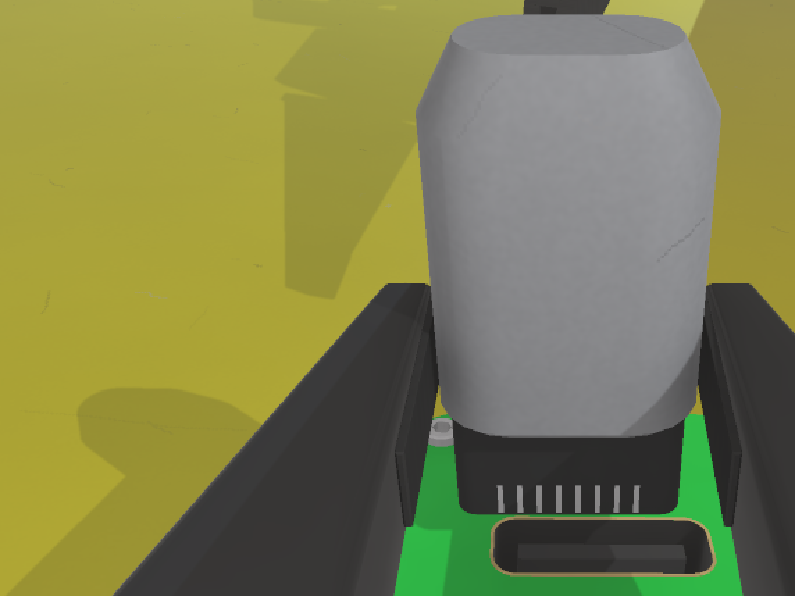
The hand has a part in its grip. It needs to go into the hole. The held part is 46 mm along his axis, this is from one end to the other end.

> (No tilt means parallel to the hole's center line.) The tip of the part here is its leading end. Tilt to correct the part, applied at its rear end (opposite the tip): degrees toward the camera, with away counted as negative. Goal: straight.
-4°
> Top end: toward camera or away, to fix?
away
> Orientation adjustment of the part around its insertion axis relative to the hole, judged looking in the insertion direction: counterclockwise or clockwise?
counterclockwise
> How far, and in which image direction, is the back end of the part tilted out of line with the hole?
3° to the left
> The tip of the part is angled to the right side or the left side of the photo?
It is angled to the right side.
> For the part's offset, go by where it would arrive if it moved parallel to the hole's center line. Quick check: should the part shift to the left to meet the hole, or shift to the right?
It should shift to the right.
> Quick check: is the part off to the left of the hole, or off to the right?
It's off to the left.
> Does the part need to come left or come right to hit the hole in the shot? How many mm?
Right, 3.8 mm
